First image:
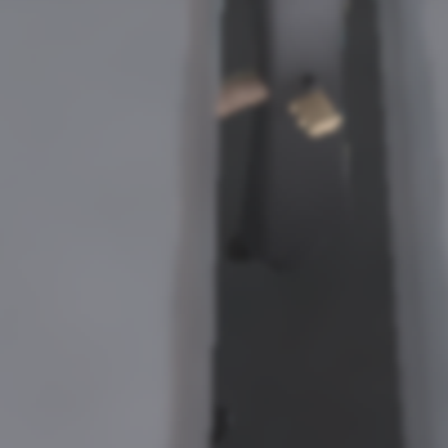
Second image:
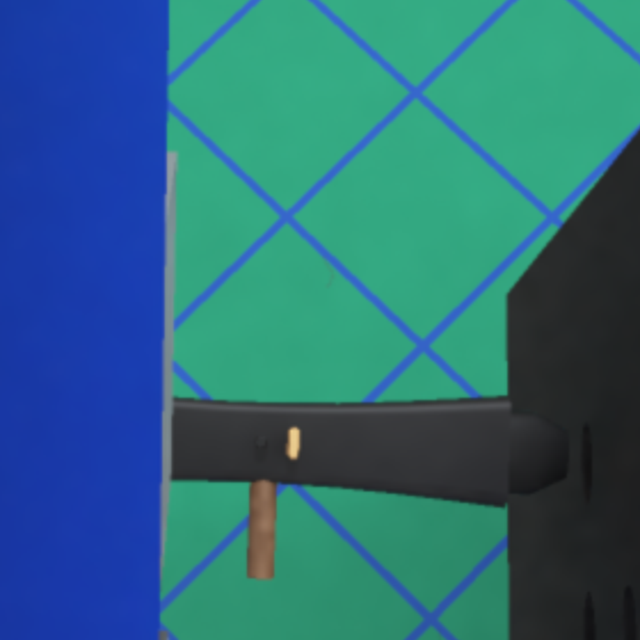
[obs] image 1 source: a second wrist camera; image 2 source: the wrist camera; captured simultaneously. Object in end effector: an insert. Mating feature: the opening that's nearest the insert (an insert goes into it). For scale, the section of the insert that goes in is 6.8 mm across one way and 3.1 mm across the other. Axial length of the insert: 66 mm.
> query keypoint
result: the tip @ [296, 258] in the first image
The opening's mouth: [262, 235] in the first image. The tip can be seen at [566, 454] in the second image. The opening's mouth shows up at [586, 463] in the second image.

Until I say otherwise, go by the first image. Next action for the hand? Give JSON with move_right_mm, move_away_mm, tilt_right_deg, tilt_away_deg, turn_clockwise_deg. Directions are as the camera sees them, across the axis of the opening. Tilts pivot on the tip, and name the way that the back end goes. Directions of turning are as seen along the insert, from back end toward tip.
{"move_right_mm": -2.8, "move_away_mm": 3.9, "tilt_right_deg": 0, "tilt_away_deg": -1, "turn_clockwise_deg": -9}
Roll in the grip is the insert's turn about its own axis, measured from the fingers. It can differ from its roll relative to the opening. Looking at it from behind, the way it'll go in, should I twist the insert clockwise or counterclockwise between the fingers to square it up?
clockwise
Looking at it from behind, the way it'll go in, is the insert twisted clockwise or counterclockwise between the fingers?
counterclockwise
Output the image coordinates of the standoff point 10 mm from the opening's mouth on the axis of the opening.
[262, 164]
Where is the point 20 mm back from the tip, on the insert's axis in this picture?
[297, 104]
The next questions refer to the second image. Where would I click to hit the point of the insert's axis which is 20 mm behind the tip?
[319, 444]
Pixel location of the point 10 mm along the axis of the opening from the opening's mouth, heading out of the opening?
[468, 459]
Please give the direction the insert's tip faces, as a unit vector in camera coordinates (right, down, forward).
[1.00, 0.04, -0.04]
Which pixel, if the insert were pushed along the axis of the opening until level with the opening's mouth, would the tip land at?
[602, 455]
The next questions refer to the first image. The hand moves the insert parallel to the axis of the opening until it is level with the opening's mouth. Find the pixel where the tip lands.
[295, 278]
